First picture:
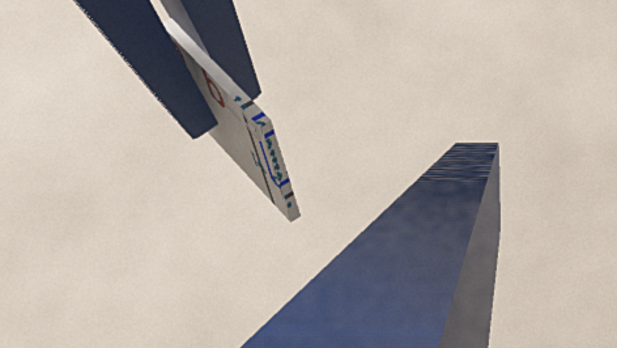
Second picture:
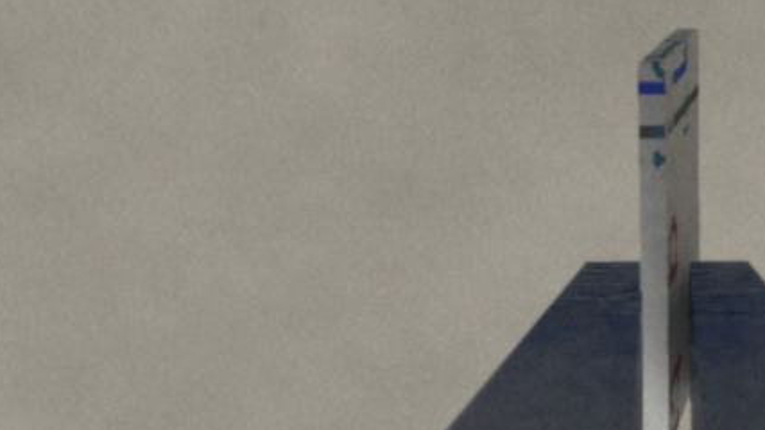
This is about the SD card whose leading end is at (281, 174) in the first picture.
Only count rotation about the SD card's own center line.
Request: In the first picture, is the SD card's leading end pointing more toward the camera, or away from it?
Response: Toward
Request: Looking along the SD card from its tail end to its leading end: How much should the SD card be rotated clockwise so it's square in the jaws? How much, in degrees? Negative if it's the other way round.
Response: +7
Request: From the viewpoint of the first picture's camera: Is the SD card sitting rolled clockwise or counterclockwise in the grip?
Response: Clockwise
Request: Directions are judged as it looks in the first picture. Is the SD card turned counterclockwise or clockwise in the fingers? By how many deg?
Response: 7° clockwise
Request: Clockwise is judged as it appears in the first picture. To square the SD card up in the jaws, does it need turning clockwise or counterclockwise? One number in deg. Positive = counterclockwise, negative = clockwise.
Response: +7
